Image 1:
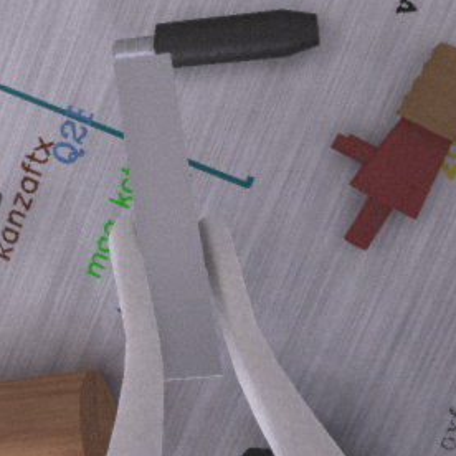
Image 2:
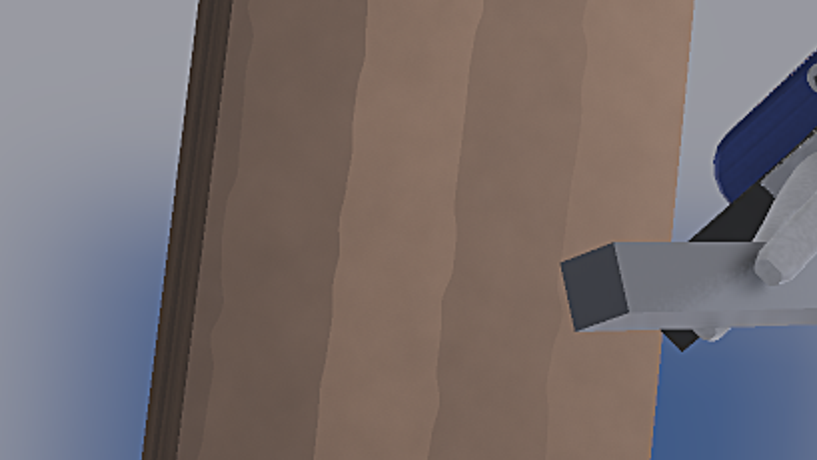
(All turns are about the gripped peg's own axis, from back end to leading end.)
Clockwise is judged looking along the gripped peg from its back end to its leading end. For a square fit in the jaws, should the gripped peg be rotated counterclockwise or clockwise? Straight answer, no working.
clockwise
